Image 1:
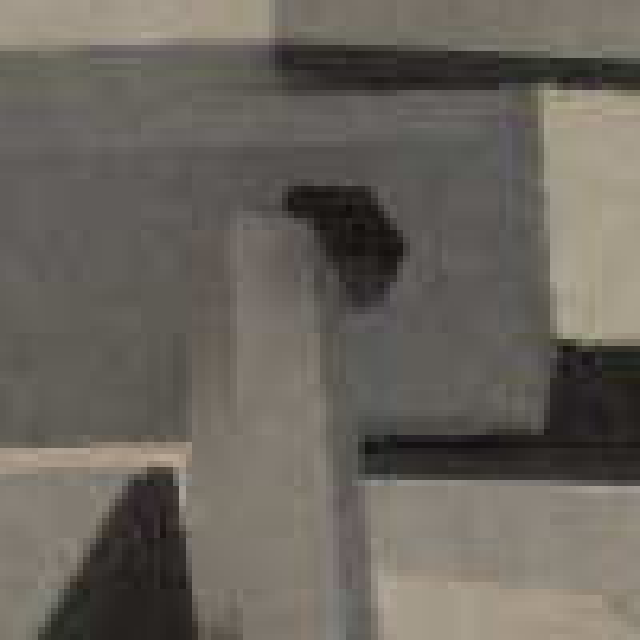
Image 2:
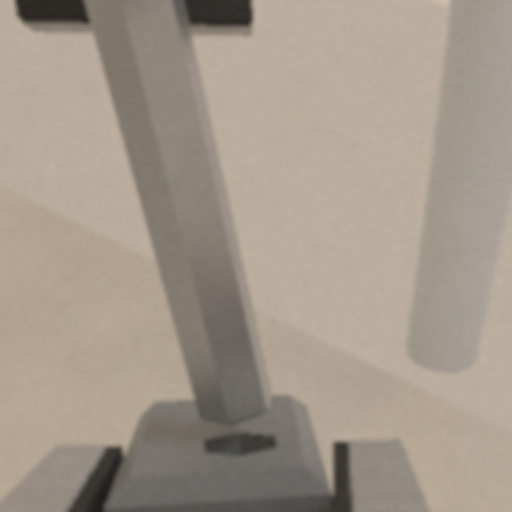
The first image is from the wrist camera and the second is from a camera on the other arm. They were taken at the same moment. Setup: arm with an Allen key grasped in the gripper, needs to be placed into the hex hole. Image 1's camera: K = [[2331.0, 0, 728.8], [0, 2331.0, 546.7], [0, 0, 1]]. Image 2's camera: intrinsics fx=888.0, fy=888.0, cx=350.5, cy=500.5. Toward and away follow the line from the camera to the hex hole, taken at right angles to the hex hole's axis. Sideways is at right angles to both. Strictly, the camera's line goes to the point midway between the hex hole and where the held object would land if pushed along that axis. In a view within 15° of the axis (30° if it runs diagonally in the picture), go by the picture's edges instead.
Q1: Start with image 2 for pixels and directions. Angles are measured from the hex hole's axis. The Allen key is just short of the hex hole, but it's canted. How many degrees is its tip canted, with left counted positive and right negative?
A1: -9°
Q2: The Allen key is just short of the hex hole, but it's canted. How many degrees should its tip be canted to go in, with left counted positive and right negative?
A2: +9°
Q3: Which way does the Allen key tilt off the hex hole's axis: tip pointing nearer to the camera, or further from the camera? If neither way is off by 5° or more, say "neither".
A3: Further
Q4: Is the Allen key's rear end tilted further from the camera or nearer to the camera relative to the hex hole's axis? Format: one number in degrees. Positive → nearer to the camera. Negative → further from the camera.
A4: 10
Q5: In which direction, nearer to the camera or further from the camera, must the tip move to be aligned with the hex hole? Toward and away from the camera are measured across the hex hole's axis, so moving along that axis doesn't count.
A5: Nearer
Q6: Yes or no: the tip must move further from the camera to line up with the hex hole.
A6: No
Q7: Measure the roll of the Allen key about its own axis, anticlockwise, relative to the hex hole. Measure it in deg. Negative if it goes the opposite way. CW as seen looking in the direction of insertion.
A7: -11
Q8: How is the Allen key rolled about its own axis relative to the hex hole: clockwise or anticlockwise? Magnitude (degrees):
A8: 11° clockwise
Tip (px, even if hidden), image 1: (264,268)
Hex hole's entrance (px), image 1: (334,249)
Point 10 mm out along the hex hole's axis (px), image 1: (308,307)
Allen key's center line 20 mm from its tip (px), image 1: (274,447)
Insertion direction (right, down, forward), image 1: [-0.01, -0.44, 0.90]
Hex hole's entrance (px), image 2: (239,443)
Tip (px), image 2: (237,409)
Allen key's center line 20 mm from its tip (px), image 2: (192,230)
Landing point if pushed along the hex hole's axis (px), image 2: (239,434)
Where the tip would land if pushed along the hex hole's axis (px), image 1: (272,252)
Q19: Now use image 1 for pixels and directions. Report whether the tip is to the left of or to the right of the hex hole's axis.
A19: Left
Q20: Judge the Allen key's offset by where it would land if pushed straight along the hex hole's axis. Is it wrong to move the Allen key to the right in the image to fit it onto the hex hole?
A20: No
